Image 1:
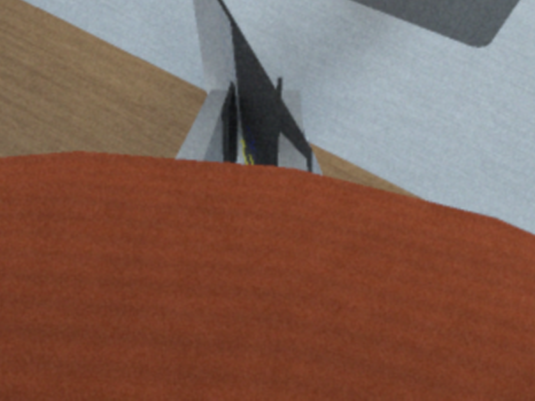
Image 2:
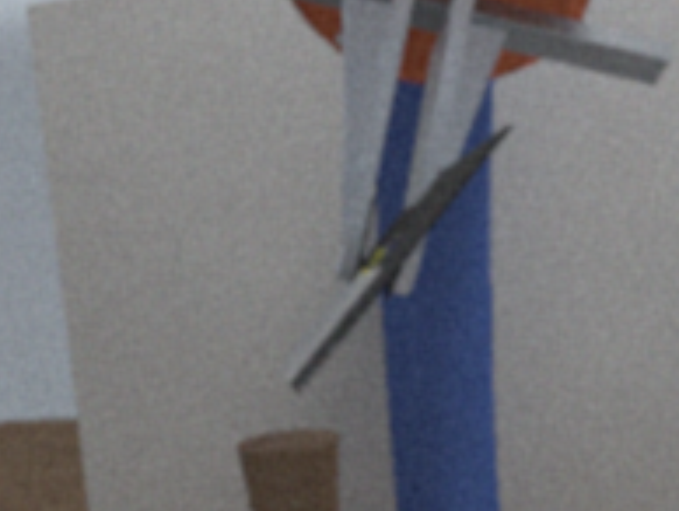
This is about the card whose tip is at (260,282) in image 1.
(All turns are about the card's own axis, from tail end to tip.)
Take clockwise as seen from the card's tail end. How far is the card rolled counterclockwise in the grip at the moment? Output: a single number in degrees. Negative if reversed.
+25.3
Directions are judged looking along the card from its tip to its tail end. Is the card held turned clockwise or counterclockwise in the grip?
Clockwise
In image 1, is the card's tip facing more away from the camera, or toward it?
Away
